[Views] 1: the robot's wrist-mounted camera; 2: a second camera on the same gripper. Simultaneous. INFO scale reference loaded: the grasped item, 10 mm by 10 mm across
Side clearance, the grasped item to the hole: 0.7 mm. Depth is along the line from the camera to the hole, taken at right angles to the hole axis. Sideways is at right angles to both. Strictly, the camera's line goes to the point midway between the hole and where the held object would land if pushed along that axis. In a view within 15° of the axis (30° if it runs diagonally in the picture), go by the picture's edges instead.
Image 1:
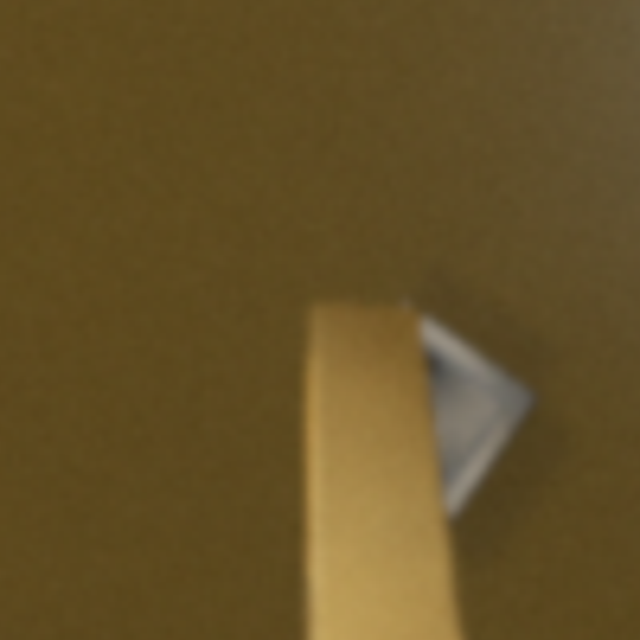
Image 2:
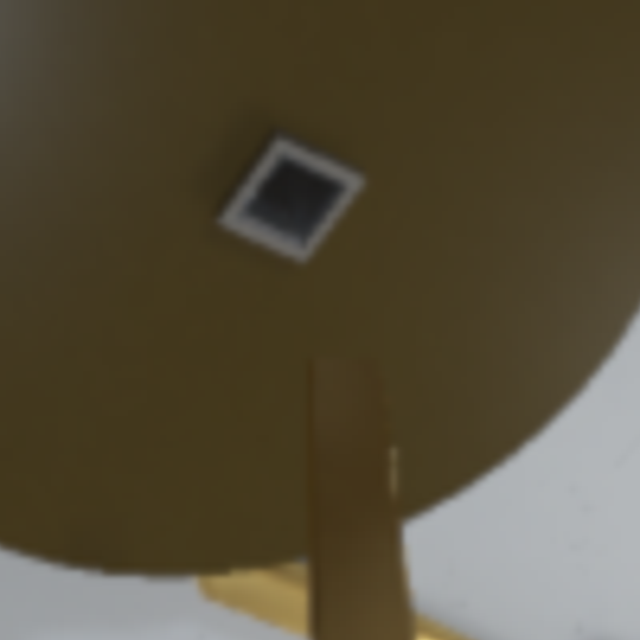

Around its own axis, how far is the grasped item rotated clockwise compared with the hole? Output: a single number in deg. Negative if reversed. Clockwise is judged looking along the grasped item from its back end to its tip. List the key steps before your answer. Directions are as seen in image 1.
Across its tip, its midline runs from (308, 356) to (418, 360)
Matched to the hole, that would run from (317, 329) to (409, 387)
So it's rolled about 31° anticlockwise
Final answer: -31
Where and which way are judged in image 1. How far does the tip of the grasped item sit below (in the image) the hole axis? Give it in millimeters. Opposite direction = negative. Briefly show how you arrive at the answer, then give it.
Tip at (363, 358), hole at (424, 416)
Gap along the axis ≈ 43.3 mm
Pushed straight in, it lands at (452, 374)
Its miss has a component of 42.2 px toward the top of the picture
Scale that way ≈ 9.58 px/mm
Offset = 42.2 / 9.58 = 4.4 mm
Final answer: -4.4
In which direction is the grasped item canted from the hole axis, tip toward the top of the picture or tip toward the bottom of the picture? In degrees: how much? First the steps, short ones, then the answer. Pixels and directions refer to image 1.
Tip at (363, 358)
50 mm back along its center line: (377, 564)
If it were straight, that would be at (219, 333)
The difference has a component of 231.4 px toward the bottom of the picture
At about 13.39 px/mm, that's 231.4 / 13.39 = 17.3 mm
Its back end leans asin(17.3 / 50) = 20° that way, so its tip points toward the top of the picture
Final answer: 20 degrees up
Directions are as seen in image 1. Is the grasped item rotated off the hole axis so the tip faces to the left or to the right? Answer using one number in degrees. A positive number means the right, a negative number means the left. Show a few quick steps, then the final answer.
Tip at (363, 358)
50 mm back along its center line: (377, 564)
If it were straight, that would be at (219, 333)
The difference has a component of 144.0 px to the right
At about 12.98 px/mm, that's 144.0 / 12.98 = 11.1 mm
Its back end leans asin(11.1 / 50) = 13° that way, so its tip points to the left
Final answer: -13
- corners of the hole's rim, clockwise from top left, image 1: (411, 341), (498, 403), (436, 492), (350, 429)
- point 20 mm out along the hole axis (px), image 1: (384, 412)
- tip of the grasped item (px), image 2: (343, 393)
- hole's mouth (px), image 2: (291, 201)
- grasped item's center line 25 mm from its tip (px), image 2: (347, 453)
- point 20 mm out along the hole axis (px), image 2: (323, 272)
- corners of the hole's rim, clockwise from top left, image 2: (283, 159), (341, 187), (300, 242), (242, 216)
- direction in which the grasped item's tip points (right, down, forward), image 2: [0.11, -0.33, 0.94]
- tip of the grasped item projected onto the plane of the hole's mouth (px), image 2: (272, 228)
